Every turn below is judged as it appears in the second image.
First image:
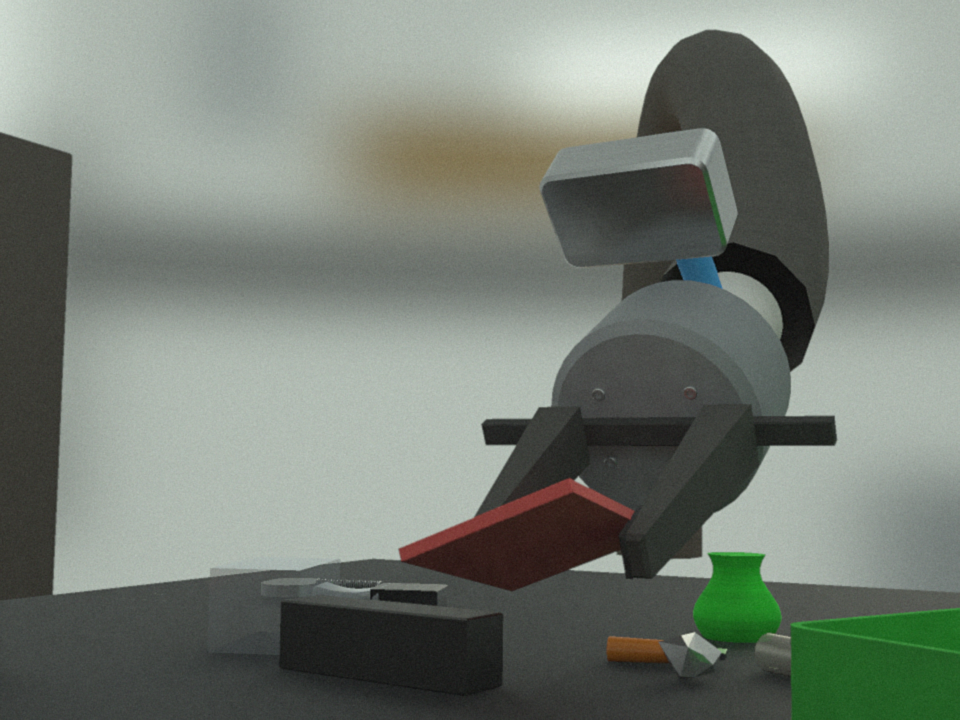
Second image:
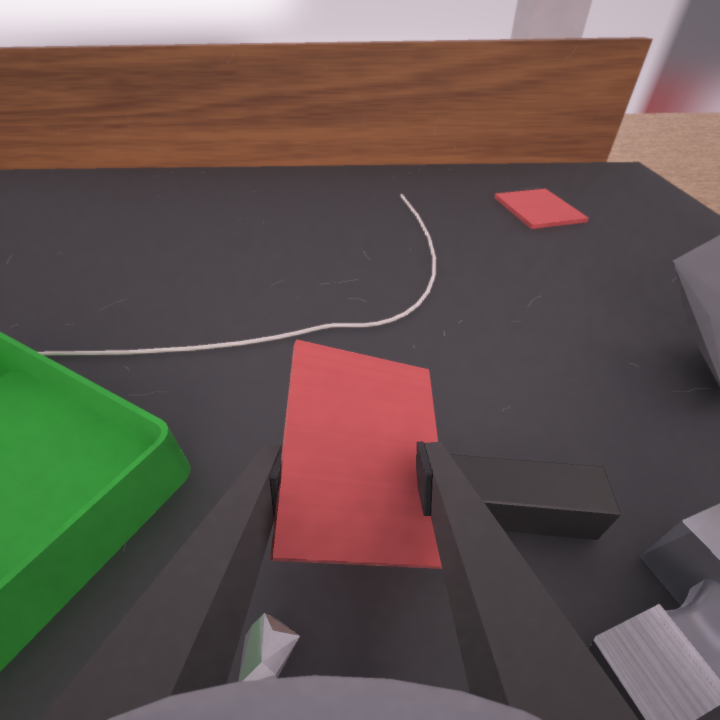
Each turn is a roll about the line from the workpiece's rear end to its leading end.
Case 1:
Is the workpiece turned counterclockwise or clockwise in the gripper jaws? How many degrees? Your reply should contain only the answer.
22.4° clockwise
